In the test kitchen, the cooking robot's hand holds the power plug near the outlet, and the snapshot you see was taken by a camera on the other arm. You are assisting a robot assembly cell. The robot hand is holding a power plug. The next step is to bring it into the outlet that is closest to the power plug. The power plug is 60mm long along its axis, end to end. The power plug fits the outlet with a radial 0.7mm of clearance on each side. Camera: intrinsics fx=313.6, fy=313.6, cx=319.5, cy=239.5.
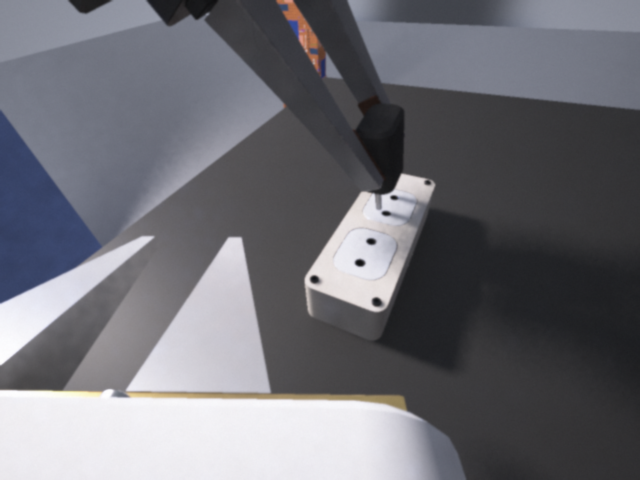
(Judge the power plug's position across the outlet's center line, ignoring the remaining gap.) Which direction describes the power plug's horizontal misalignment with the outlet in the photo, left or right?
Left
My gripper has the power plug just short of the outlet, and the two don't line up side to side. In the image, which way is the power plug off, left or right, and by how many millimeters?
Left, 5.2 mm
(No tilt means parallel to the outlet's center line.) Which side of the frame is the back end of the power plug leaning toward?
Left
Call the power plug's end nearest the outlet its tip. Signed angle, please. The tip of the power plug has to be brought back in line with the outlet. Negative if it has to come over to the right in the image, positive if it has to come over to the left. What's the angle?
7°
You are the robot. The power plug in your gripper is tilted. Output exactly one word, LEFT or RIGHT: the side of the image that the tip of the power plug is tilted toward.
RIGHT
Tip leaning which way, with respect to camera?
Away from the camera.
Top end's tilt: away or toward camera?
toward
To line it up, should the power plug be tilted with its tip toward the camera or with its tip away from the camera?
Tilt it 9° with its tip toward the camera.
